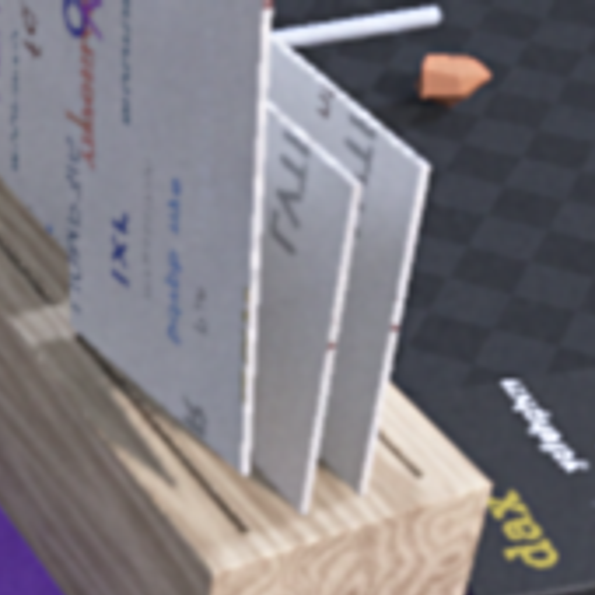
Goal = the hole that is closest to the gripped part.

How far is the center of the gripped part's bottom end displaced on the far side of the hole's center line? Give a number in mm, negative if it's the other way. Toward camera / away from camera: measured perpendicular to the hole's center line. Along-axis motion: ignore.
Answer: 0
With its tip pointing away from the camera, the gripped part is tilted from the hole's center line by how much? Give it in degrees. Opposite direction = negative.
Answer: -8
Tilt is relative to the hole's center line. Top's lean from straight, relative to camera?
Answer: 8° away from the camera.
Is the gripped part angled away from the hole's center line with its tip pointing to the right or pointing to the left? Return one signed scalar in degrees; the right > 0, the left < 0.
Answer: 4
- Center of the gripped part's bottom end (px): (153, 395)
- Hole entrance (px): (156, 426)
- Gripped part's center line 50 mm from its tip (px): (156, 51)
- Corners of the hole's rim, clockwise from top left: (74, 336), (82, 334), (247, 527), (238, 529)
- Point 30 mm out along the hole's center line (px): (170, 250)
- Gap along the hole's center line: 6 mm
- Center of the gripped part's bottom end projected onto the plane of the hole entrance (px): (150, 426)
